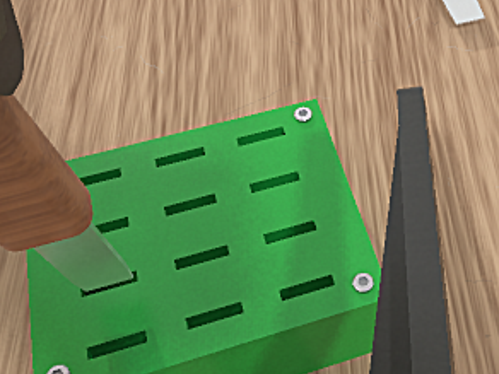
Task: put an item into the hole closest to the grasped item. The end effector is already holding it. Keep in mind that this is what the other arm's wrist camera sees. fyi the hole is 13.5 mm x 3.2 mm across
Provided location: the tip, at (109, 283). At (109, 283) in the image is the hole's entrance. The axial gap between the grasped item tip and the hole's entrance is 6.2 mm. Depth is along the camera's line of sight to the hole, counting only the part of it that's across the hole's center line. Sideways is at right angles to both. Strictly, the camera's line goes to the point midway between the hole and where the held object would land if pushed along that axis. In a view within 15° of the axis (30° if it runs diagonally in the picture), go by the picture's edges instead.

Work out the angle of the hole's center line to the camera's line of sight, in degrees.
34°
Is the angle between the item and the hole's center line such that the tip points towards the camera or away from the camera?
away
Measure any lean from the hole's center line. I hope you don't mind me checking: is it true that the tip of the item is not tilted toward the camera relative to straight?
Yes
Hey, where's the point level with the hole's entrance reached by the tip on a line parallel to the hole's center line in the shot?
(116, 295)
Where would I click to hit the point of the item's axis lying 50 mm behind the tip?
(28, 199)
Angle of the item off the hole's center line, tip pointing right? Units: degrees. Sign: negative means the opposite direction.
6
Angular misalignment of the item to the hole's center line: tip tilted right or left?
right
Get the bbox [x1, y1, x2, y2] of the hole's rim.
[80, 270, 137, 297]
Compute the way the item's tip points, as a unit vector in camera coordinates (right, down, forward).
[-0.03, 0.48, 0.88]
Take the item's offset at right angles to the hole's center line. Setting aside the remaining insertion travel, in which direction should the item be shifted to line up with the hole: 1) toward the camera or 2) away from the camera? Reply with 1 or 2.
2
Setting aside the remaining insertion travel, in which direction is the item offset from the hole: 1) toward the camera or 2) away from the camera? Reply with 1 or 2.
1
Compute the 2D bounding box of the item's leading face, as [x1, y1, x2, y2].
[85, 274, 133, 291]
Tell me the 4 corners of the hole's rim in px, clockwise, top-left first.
(80, 286), (136, 270), (137, 281), (81, 297)
